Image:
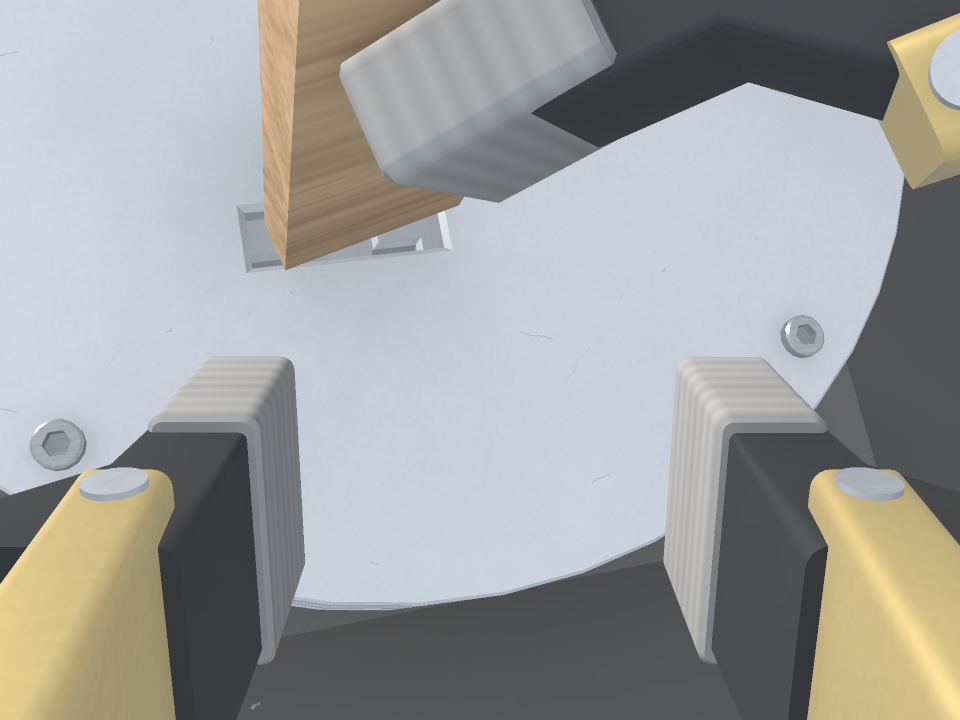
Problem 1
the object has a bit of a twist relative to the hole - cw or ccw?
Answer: ccw
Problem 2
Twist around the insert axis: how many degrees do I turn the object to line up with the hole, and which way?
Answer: 14.5°, clockwise
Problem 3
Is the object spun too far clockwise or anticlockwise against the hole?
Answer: anticlockwise
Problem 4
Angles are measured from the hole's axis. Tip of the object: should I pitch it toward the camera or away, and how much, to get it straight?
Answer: Toward, 5.5°
